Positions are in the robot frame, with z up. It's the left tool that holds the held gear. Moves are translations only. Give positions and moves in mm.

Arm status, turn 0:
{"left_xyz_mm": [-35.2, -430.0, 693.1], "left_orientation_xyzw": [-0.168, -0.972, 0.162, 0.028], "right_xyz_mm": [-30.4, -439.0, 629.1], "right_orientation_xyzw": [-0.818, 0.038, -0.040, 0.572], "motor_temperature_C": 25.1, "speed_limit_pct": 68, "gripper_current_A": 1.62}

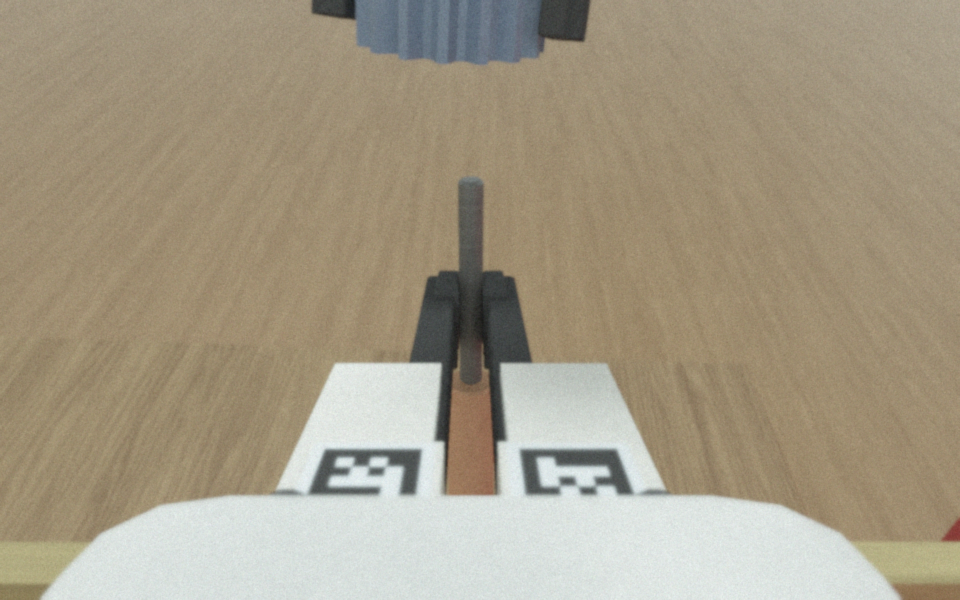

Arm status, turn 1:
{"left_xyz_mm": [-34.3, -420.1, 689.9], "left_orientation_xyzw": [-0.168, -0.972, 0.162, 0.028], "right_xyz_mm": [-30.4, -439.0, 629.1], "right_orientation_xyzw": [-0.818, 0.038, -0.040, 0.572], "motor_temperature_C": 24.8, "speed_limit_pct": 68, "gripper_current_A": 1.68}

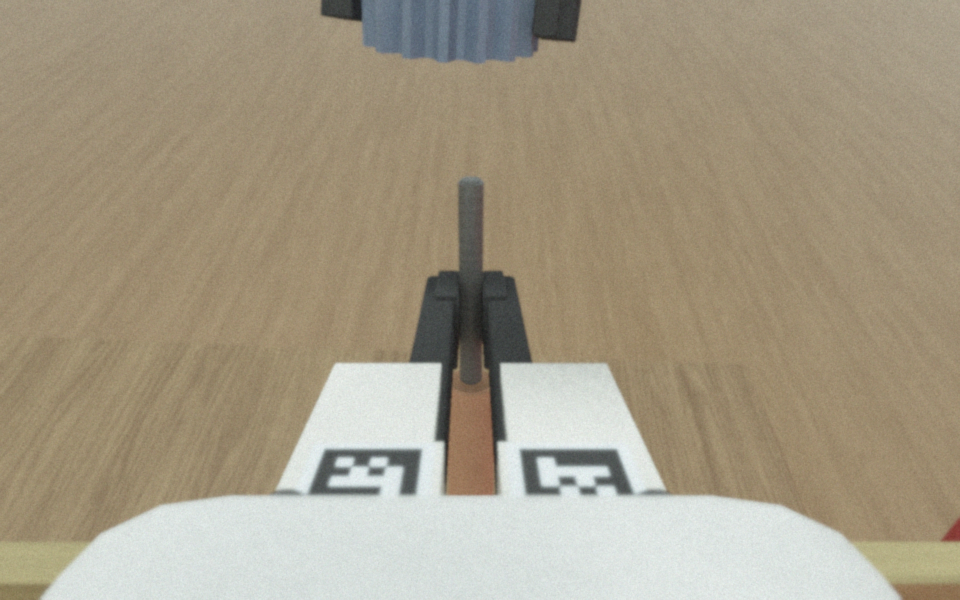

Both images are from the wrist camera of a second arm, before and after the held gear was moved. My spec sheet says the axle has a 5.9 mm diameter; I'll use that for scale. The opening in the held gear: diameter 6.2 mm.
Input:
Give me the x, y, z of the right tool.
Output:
[-30.4, -439.0, 629.1]

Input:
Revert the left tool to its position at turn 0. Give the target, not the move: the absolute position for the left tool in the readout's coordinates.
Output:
[-35.2, -430.0, 693.1]
